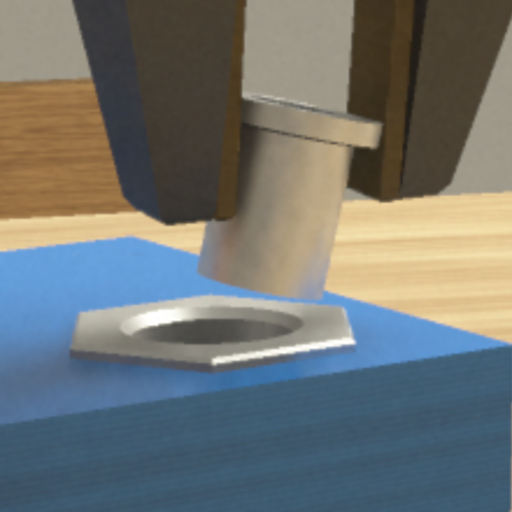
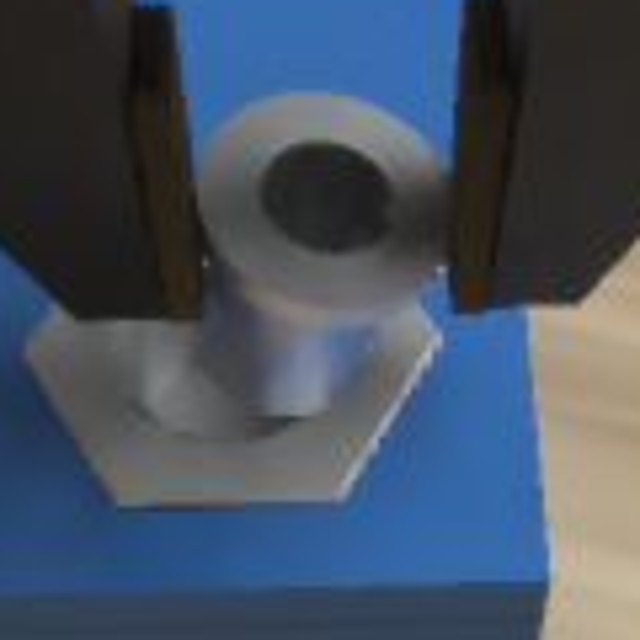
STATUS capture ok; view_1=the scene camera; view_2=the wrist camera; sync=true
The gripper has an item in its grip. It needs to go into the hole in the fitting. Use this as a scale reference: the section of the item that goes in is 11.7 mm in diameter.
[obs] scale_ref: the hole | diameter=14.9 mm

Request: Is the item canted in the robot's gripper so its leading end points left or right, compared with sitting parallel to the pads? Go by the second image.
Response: left
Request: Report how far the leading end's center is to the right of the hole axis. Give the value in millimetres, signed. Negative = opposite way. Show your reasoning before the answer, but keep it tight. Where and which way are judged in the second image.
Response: Leading end at (279, 339), hole at (229, 339)
Gap along the axis ≈ 3.7 mm
Pushed straight in, it lands at (282, 370)
Its miss has a component of 49.3 px right
Scale that way ≈ 14.72 px/mm
Offset = 49.3 / 14.72 = 3.3 mm
Final answer: 3.3
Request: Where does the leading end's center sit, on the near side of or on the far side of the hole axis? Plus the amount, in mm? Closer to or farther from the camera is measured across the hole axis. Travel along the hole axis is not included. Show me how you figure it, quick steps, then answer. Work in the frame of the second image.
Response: The second image: leading end at (279, 339), hole at (229, 339)
The first image: leading end at (259, 284), hole at (211, 324)
Let g be the gap along the axis, d the offset away from the second image's camera, and s the offset to the right in the second image
s ≈ 3.3 mm
In the second image it looks -0.3 mm out along the axis: 0.58 g + 0.82 d - 0.02 s = -0.3
In the first image it looks 3.5 mm out along the axis: 0.98 g + 0.17 d + 0.12 s = 3.5
Solving: g = 3.7 mm, d = -2.9 mm
Final answer: 2.9 mm to the near side
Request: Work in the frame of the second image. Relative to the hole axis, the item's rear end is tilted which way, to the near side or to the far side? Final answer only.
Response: near side
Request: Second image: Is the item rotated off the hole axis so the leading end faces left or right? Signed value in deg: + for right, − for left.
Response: -12
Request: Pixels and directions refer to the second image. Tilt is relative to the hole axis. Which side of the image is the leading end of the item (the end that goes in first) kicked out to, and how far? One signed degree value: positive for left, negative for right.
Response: 12°
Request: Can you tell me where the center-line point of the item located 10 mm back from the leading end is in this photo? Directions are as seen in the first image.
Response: (282, 174)
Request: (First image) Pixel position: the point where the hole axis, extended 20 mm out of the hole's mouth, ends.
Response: (206, 100)
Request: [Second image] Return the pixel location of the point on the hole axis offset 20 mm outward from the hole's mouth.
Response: (208, 147)
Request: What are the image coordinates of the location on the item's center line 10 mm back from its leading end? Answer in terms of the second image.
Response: (308, 254)
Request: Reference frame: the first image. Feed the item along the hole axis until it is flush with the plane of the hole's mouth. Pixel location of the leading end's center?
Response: (260, 324)
